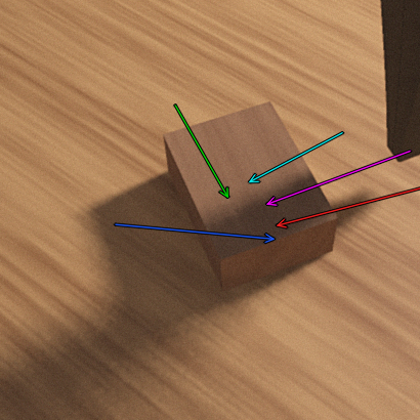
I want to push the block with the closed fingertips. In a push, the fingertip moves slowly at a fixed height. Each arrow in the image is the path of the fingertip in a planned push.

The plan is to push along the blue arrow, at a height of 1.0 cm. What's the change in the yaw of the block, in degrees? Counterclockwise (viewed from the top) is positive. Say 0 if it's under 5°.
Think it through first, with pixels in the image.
The push goes from (115, 224) to (273, 238).
In the image, it goes mostly right.
The center of mass is at (247, 192).
The push's line passes below the center of mass.
Pushing right, below the center of mass, turns it counterclockwise.
Answer: 42
